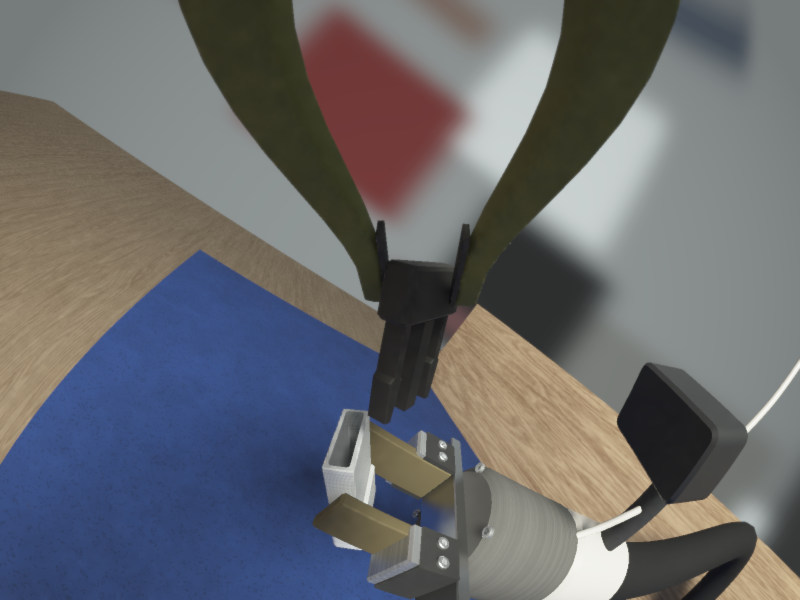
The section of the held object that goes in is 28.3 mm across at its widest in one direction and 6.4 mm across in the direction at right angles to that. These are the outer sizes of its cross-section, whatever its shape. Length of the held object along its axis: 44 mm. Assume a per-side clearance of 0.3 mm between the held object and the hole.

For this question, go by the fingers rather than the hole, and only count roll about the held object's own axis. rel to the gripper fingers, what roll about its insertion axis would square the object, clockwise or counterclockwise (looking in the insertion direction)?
counterclockwise
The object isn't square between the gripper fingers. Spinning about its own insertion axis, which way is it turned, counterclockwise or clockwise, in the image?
clockwise
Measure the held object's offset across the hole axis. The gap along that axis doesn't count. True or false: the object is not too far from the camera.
True
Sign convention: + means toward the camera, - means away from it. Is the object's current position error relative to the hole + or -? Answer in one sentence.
The error is +.
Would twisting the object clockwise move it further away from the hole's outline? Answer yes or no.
Yes
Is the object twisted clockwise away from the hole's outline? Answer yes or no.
Yes
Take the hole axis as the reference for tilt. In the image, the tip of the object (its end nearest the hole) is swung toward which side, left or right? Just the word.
left
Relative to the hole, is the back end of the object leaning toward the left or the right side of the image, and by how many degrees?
Toward the right side, 10.3 degrees
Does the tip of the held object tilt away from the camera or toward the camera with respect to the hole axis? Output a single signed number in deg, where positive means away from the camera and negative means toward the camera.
-5.5
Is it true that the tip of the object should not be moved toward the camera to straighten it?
Yes
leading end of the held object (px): (400, 405)
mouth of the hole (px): (347, 436)
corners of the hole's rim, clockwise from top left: (346, 410), (364, 412), (349, 467), (327, 465)
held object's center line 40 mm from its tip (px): (429, 276)
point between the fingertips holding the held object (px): (420, 299)
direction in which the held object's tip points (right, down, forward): [-0.19, 0.96, 0.20]
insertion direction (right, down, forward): [-0.02, 0.95, 0.31]
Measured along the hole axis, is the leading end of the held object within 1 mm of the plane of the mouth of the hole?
no
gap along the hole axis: 16 mm
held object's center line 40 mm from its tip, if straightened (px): (404, 277)
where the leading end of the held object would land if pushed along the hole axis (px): (399, 443)
